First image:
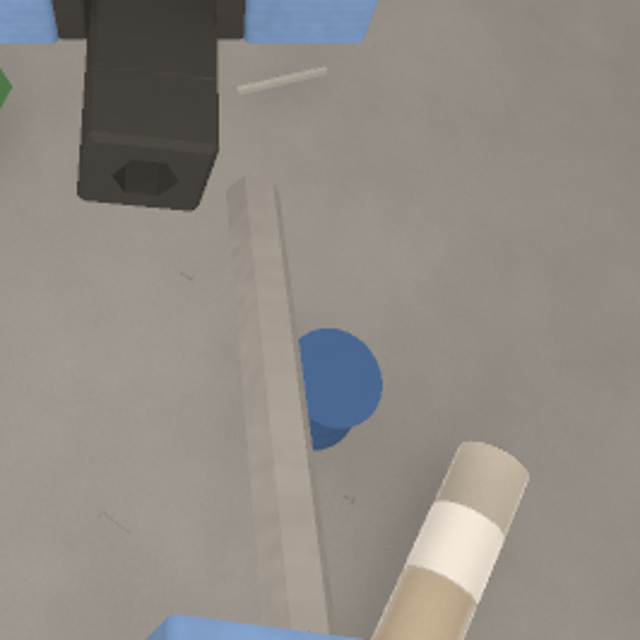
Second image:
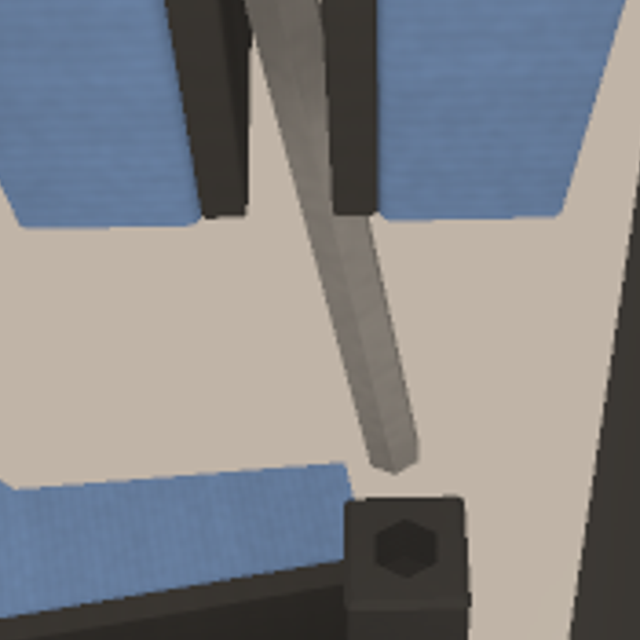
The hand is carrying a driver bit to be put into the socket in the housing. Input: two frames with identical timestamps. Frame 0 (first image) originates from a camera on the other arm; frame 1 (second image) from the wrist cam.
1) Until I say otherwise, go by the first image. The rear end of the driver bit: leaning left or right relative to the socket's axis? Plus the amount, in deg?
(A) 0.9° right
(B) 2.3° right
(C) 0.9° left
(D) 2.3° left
B
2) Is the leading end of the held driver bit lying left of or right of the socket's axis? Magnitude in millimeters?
5.9 mm right
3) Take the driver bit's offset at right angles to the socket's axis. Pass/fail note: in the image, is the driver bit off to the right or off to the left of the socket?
Off to the right
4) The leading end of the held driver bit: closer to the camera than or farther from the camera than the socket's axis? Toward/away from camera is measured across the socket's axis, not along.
farther
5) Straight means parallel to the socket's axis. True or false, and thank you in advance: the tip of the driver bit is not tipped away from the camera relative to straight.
False
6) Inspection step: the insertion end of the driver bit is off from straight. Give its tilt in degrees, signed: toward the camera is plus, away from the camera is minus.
-8.1°
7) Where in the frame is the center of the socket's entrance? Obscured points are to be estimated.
(145, 178)
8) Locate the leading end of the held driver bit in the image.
(252, 190)
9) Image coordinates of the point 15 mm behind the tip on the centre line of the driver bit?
(279, 436)
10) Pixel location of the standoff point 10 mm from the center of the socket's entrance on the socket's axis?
(141, 346)
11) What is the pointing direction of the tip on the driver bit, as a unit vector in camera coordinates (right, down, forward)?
[-0.05, -0.78, 0.62]
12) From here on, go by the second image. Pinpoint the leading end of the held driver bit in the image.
(395, 454)
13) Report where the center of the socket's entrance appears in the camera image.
(406, 548)
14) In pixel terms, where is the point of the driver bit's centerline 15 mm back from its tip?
(348, 265)
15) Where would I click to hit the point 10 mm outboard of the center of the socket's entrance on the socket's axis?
(407, 434)
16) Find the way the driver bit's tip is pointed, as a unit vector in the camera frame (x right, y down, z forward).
[0.15, 0.56, 0.81]
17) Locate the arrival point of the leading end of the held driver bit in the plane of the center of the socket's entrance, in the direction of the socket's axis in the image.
(395, 457)
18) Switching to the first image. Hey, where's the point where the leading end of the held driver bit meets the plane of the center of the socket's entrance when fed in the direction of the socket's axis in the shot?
(252, 185)
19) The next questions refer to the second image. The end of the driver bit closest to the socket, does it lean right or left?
It leans right.
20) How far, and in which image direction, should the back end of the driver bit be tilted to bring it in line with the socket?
8.4° to the right
